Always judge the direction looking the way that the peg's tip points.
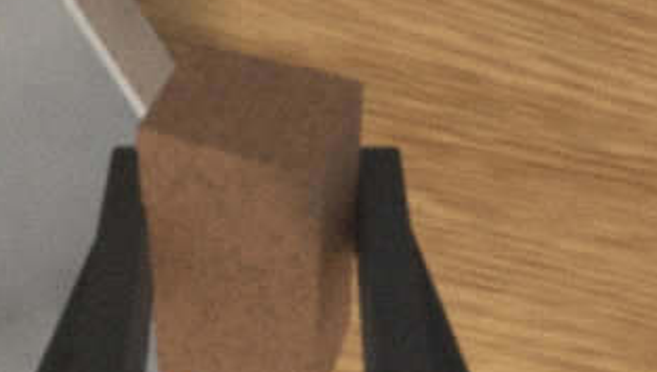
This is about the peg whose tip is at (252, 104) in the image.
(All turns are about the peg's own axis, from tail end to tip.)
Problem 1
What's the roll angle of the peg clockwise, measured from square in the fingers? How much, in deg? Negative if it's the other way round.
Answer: -20
